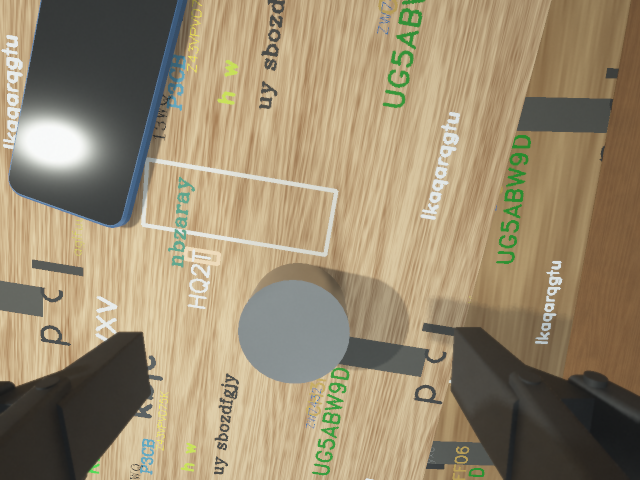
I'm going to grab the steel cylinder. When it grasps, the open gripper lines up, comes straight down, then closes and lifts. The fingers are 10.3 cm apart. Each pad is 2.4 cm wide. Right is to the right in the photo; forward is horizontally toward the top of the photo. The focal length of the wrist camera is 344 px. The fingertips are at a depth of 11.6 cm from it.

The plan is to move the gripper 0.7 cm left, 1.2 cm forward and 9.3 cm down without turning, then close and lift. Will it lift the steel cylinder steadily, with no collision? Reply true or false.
false

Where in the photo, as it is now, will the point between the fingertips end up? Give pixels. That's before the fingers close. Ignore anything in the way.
[297, 259]

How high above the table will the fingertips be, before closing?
2.2 cm
